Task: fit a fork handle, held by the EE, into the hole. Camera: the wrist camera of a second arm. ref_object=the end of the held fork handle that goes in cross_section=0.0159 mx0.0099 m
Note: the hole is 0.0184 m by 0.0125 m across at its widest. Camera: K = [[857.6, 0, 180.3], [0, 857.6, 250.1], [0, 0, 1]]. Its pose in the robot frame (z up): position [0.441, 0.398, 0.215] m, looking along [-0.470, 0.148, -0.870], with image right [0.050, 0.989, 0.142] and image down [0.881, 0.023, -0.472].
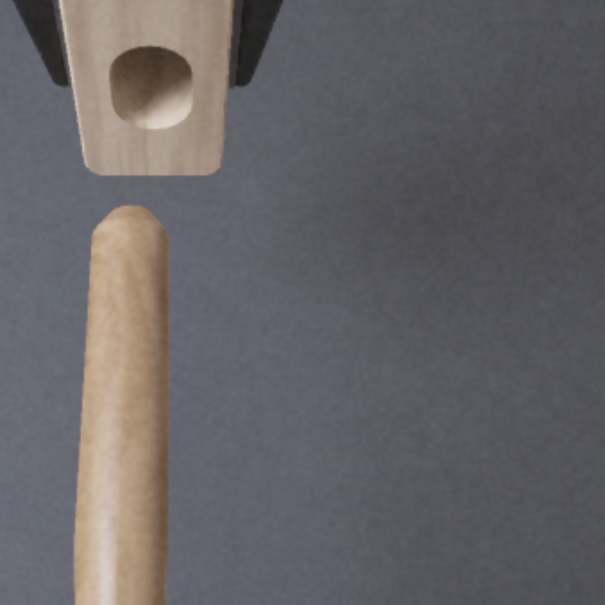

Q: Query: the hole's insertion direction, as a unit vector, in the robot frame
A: [-1.00, 0.06, -0.05]

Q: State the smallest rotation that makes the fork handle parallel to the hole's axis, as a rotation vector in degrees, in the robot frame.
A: [0, 0, 0]

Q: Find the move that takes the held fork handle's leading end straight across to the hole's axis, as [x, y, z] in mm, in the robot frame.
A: [0.2, 2.2, -1.0]

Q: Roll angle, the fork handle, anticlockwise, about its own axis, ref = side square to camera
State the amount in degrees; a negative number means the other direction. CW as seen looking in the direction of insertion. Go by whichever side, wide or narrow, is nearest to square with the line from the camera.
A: 4

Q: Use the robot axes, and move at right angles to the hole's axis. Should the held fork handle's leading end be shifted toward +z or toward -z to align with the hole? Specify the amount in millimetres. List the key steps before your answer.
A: Move to the right ≈ 2.1 mm, along [0.05, 0.99, 0.09]
Move further from the camera ≈ 1.2 mm, along [0.06, 0.08, -0.99]
z: 2.1 × 0.09 + 1.2 × -0.99 = -1.0 mm
=> -z, 1.0 mm

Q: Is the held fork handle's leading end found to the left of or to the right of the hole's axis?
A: Left

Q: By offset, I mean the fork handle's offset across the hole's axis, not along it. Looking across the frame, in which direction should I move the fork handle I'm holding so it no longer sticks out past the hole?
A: To the right.

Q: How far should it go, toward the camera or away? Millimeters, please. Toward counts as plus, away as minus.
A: -1.2 mm

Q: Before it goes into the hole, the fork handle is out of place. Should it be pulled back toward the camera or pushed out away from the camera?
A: Pushed out
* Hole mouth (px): (151, 89)
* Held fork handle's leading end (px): (132, 225)
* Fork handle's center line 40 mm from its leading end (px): (123, 527)
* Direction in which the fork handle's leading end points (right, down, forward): [0.00, -0.85, 0.52]
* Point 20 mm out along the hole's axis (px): (148, 197)
